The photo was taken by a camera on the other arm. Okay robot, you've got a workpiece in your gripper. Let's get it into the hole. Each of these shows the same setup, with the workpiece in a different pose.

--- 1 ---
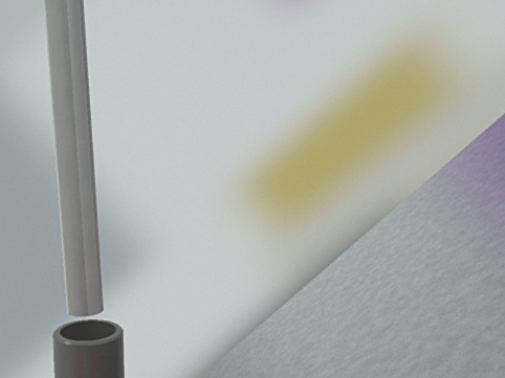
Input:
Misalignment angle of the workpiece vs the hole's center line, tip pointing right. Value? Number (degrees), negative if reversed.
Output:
2
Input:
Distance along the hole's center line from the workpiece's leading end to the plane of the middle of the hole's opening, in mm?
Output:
2.6 mm

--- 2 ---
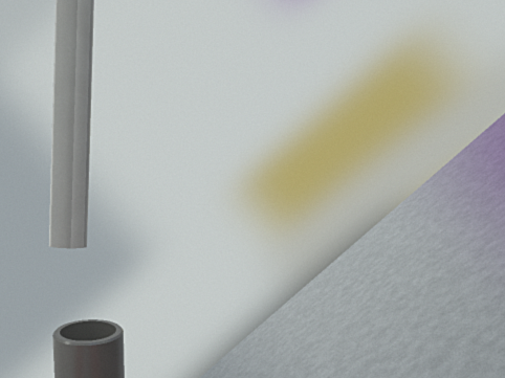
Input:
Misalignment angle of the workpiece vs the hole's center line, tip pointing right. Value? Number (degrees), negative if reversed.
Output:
-4
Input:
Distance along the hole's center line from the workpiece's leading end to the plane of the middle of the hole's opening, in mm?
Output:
17.9 mm

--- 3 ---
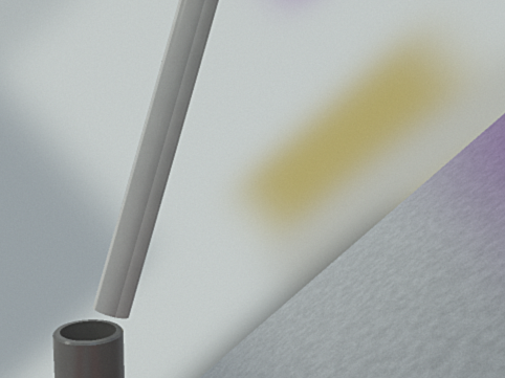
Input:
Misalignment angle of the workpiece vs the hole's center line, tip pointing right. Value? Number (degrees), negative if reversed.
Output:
-17
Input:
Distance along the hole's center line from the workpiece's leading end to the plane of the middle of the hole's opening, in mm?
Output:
3.4 mm

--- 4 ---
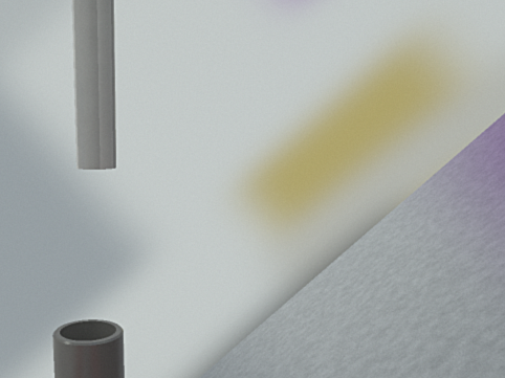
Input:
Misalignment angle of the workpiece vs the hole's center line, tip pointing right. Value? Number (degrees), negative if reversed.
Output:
-1
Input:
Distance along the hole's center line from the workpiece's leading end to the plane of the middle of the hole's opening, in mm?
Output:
35.2 mm

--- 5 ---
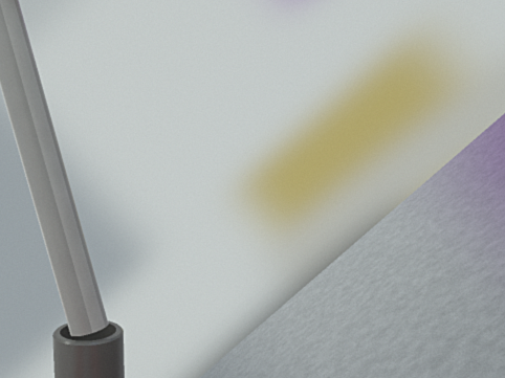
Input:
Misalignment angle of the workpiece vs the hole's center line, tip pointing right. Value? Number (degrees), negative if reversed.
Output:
13
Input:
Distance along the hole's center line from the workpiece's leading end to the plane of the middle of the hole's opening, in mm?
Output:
1.2 mm

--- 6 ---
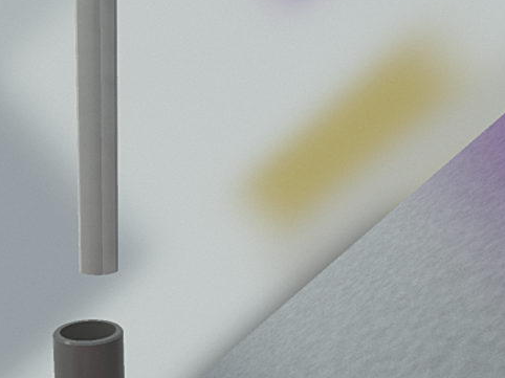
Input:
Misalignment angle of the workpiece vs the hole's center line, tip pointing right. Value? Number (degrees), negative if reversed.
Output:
-1
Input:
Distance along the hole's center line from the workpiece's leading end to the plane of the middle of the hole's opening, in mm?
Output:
13.6 mm
